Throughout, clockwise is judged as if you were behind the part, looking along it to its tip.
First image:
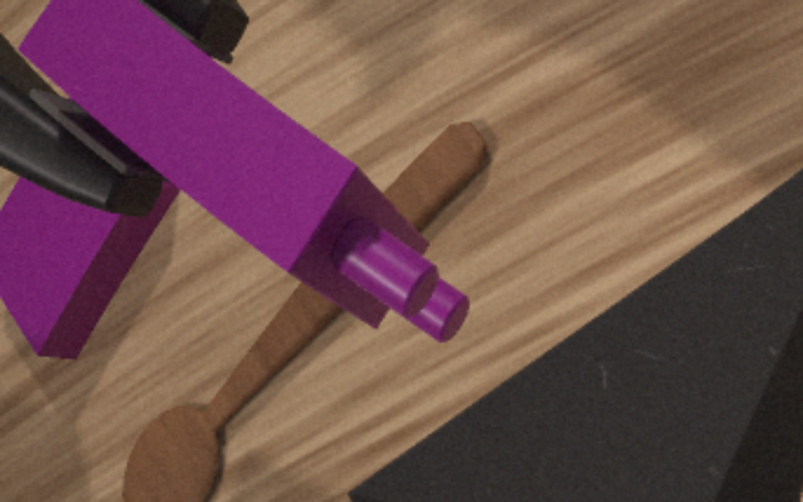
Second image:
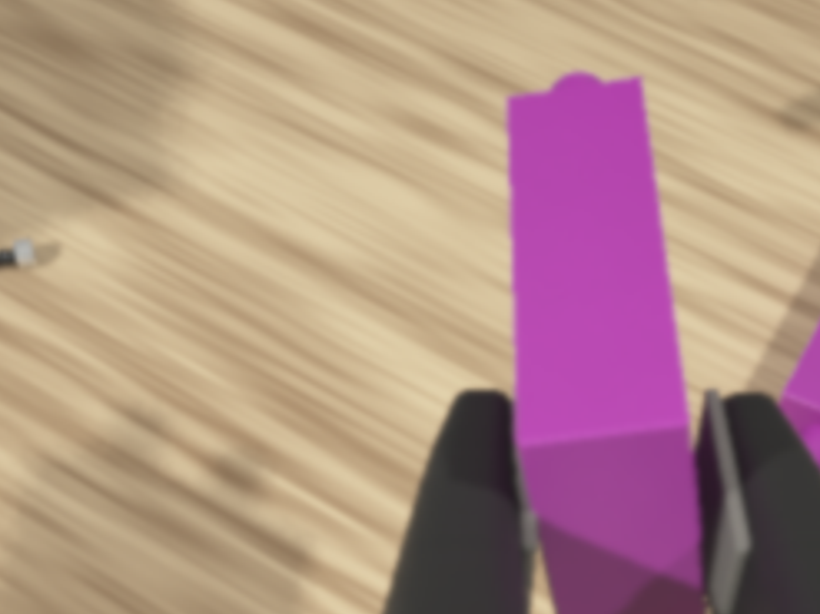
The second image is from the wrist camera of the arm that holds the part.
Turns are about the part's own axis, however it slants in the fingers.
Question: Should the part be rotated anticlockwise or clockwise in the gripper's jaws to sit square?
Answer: Clockwise
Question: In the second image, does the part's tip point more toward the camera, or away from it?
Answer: Away
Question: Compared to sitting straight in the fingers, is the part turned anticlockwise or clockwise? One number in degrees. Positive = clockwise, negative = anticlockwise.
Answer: -12
